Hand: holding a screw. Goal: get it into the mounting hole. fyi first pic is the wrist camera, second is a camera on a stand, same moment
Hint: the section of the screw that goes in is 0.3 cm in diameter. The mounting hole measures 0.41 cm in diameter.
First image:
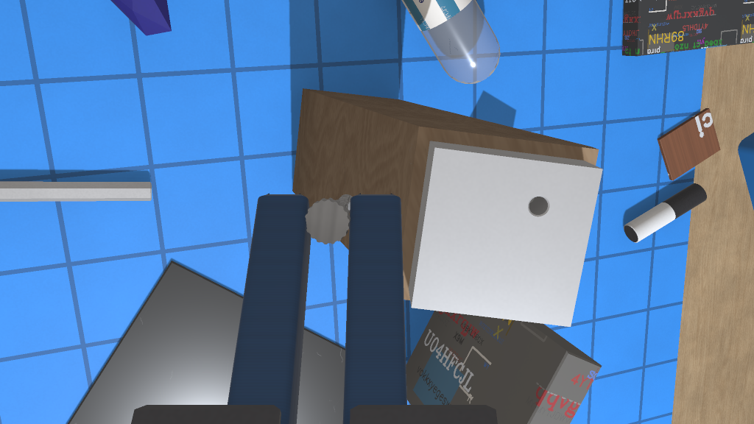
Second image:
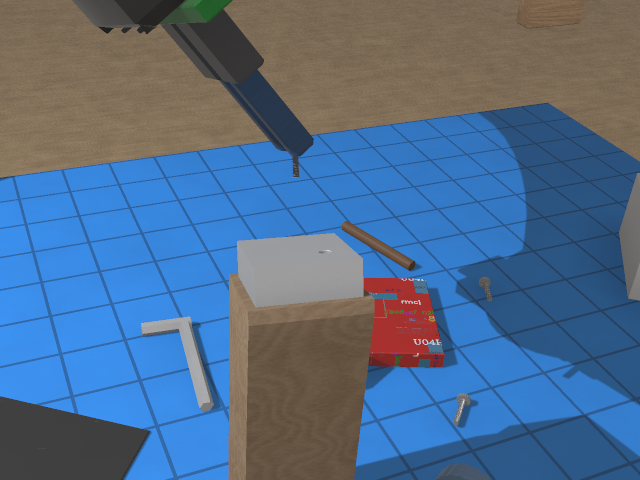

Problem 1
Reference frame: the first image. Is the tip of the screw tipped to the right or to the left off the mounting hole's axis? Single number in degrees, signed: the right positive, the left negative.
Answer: 7
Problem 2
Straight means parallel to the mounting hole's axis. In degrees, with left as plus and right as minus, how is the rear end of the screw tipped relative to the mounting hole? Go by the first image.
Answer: +7°
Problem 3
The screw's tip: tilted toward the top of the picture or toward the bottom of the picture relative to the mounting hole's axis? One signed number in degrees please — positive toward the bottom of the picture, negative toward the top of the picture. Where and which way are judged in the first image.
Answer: 2
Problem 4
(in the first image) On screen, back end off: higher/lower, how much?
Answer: Higher, 2°
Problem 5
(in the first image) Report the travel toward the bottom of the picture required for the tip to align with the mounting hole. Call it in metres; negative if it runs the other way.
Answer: 0.005
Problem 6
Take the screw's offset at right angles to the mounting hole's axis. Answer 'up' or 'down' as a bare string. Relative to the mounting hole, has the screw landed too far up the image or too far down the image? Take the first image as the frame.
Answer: up
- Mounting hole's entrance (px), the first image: (538, 206)
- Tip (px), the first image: (346, 201)
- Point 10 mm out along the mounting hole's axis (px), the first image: (550, 216)
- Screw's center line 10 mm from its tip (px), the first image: (337, 211)
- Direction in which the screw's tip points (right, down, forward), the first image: [0.12, -0.18, 0.98]
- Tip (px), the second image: (296, 177)
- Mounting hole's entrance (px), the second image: (325, 251)
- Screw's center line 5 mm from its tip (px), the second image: (295, 164)
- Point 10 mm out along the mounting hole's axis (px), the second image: (324, 222)
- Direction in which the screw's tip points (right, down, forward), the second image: [0.03, 0.99, 0.13]
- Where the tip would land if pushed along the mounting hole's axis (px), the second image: (297, 225)
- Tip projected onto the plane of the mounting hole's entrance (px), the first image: (350, 184)
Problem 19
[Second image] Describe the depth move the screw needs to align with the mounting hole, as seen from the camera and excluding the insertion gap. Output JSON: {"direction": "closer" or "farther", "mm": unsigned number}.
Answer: {"direction": "closer", "mm": 39}
